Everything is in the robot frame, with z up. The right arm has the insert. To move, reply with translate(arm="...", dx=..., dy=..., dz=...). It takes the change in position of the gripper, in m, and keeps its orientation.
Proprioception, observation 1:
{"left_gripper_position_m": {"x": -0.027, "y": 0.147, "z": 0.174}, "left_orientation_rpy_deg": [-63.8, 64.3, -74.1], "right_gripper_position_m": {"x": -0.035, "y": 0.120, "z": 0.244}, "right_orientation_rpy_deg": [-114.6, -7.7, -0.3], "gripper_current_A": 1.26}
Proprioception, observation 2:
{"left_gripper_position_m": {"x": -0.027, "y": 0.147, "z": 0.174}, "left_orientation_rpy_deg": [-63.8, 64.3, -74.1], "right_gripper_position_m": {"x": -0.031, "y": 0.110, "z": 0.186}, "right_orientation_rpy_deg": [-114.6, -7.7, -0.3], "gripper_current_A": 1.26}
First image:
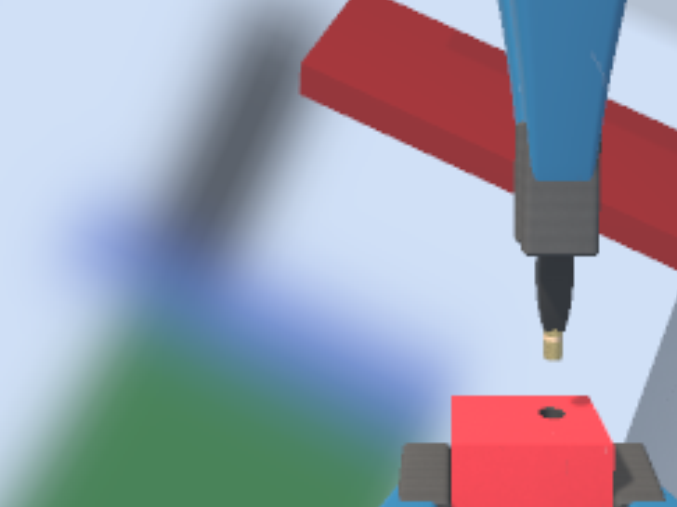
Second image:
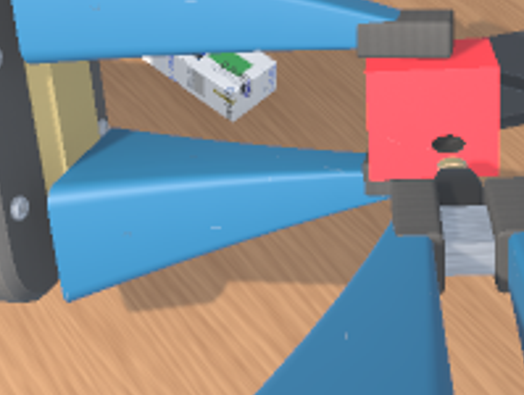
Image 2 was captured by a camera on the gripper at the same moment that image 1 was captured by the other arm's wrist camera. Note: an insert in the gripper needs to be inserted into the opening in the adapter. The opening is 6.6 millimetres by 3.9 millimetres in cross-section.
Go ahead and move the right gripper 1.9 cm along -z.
translate(arm="right", dx=0.000, dy=0.000, dz=-0.019)
